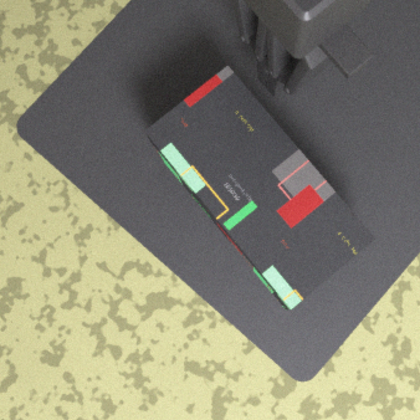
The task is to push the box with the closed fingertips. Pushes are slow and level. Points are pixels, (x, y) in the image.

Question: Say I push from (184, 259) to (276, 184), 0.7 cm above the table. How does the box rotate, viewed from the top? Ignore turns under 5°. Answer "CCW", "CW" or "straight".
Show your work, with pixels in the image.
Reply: In the image, it goes mostly right.
The center of mass is at (258, 193). Projected to the push's height, it's at (257, 199).
The push's line passes through the center of mass.
Pushing right, through the center of mass, slides it with almost no turn.
Answer: straight
